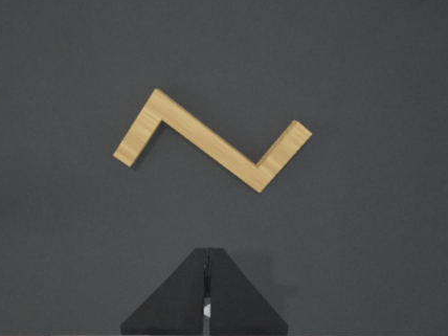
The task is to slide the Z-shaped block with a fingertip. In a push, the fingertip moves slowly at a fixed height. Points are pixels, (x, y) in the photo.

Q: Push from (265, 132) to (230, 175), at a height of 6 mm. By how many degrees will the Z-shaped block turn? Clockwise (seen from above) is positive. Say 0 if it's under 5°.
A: 21
